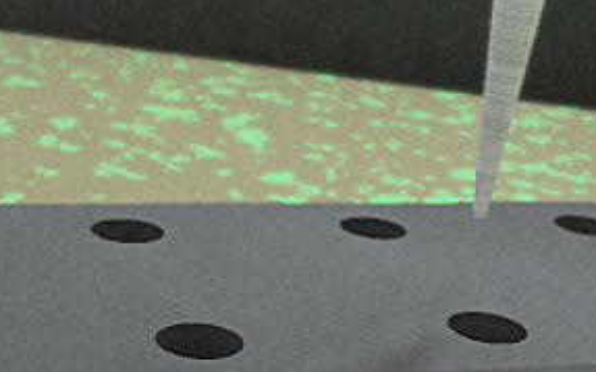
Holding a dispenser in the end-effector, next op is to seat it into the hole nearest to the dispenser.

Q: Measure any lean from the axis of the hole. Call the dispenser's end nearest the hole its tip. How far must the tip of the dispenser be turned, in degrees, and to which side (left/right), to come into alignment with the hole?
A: 1.7 degrees, right

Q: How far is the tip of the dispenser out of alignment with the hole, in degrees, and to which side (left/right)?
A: 1.7 degrees, left

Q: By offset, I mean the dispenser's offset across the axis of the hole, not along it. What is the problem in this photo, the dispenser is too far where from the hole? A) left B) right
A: A

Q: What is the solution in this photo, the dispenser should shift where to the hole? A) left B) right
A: B

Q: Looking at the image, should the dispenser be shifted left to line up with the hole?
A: No
